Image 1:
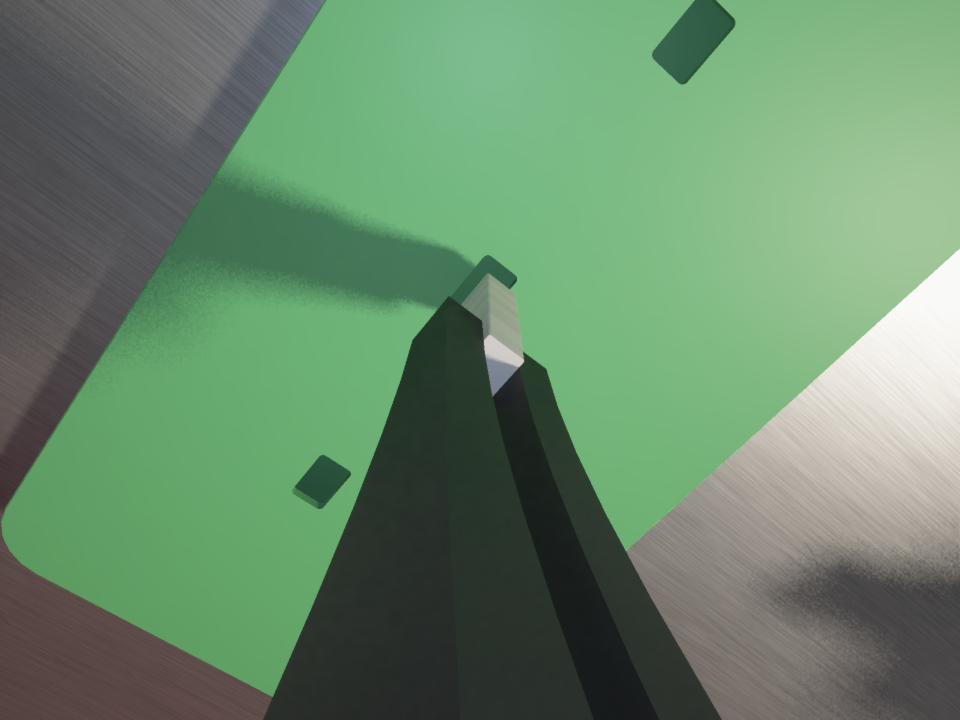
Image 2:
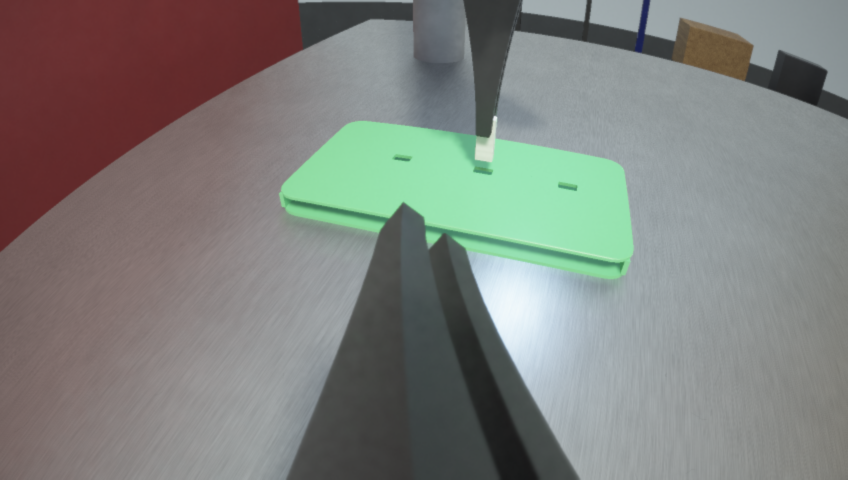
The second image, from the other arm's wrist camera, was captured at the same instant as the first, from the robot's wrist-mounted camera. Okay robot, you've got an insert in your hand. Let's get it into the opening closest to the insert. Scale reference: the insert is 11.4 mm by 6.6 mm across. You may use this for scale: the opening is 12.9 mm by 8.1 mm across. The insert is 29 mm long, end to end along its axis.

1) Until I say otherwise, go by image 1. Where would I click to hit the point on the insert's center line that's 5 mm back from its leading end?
[482, 316]

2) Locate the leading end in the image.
[482, 306]

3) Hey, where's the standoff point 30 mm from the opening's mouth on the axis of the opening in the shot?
[482, 351]

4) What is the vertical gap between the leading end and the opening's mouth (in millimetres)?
9

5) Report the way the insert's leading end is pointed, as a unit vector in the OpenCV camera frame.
[0.00, -0.41, 0.91]

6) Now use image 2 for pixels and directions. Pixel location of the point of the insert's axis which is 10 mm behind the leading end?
[485, 144]

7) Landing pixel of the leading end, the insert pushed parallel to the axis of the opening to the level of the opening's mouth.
[483, 170]

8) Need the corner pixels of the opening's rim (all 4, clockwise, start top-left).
[474, 166], [493, 169], [491, 175], [472, 172]

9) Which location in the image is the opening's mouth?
[483, 170]

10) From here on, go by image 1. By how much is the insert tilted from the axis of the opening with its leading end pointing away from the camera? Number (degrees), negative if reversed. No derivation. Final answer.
0.0

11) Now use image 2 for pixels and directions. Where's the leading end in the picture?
[484, 158]

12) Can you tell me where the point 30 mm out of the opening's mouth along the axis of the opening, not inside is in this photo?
[486, 130]

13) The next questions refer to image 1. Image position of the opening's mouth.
[482, 290]

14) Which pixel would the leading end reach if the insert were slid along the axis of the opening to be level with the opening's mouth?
[482, 290]

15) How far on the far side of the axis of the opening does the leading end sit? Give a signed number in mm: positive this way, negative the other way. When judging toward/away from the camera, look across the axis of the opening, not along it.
0
